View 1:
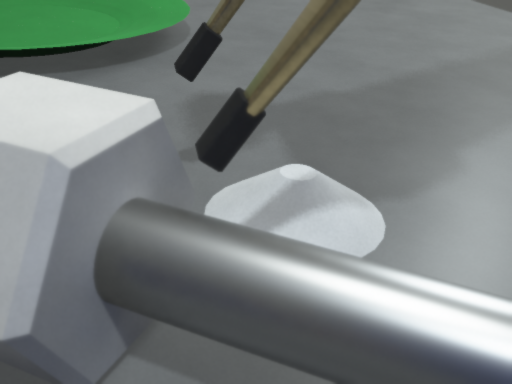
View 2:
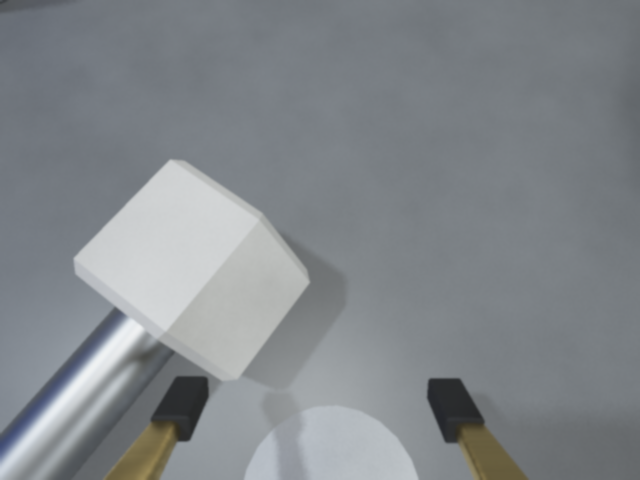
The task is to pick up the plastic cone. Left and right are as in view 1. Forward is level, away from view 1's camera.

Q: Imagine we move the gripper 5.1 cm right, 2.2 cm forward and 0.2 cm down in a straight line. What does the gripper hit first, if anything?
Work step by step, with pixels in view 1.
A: Path of the gripper's tip: (192, 109) to (352, 99)
Height above the table: 4.2 cm to 3.9 cm
Nothing is in the way.
Answer: Nothing
